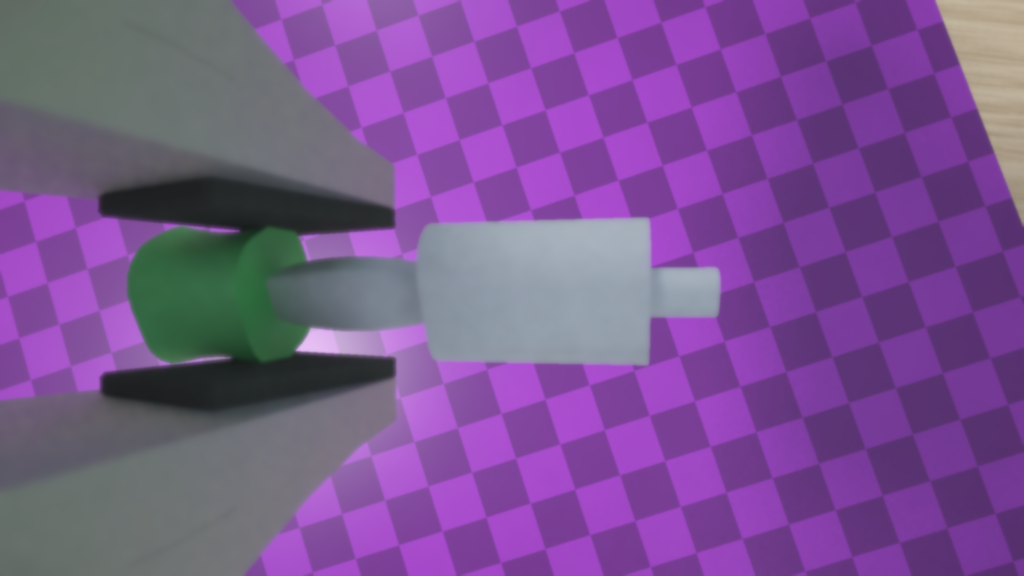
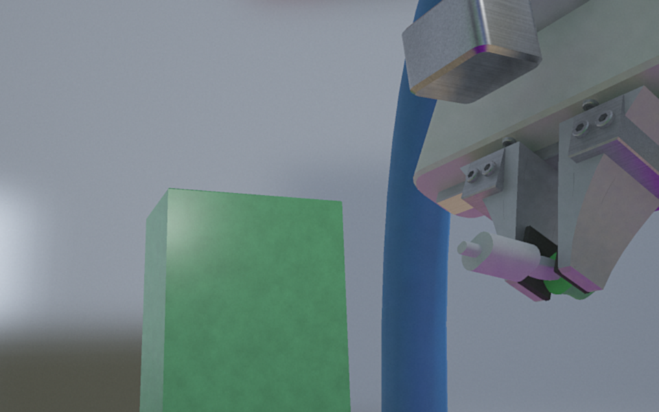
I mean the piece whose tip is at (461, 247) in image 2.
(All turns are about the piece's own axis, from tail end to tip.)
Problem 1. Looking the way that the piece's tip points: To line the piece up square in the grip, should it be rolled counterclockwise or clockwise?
Counterclockwise
